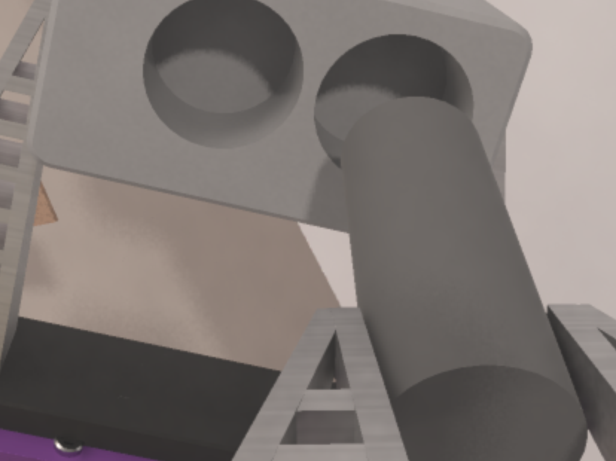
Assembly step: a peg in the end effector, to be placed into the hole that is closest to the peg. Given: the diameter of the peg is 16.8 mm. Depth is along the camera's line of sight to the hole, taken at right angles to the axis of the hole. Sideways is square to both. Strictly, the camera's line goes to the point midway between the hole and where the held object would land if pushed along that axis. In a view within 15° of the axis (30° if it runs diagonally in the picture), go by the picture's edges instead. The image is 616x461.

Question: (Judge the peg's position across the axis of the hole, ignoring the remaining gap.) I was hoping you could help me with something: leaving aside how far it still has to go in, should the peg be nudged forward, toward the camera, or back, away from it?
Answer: forward

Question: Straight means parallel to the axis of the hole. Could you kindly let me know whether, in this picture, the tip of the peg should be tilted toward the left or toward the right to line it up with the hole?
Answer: The tip should be tilted toward the left.

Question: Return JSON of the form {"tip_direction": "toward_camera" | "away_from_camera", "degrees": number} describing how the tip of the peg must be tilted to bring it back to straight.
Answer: {"tip_direction": "away_from_camera", "degrees": 9}
